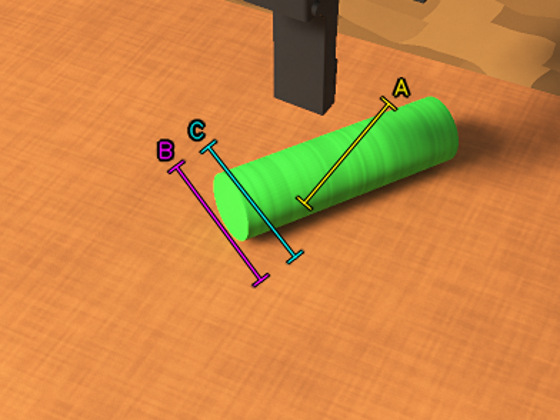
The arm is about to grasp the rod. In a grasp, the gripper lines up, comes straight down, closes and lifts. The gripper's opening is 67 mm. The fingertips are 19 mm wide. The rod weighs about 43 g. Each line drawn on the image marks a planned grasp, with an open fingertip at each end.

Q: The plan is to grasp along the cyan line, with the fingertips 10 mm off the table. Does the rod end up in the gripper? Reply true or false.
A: true
